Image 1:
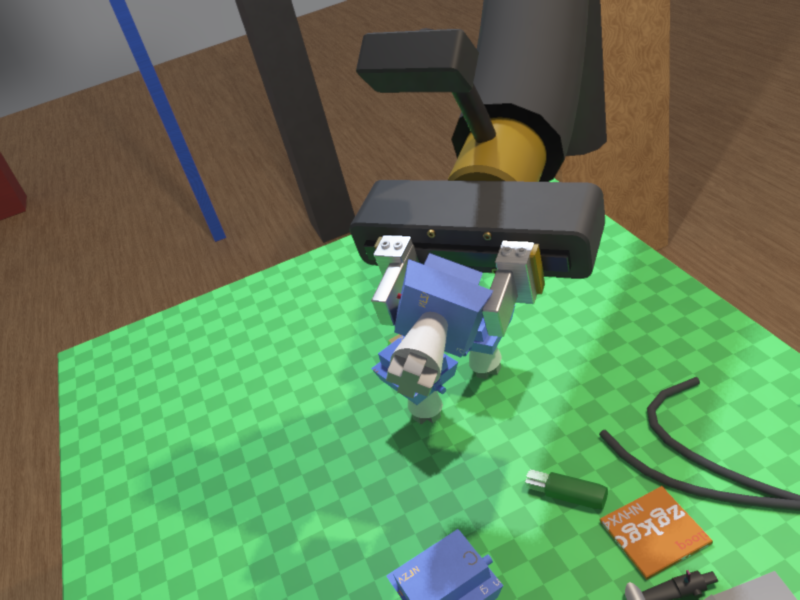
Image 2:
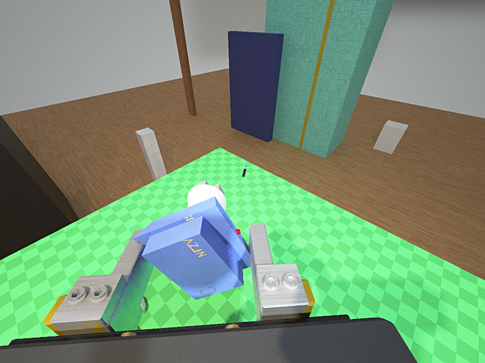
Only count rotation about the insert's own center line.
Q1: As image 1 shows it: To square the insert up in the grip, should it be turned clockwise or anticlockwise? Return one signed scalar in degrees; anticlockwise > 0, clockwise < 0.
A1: 24
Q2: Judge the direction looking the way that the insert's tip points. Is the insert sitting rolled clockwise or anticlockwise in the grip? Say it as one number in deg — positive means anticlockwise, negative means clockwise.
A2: 24
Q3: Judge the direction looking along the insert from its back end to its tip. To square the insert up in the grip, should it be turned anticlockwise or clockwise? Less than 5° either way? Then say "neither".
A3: clockwise
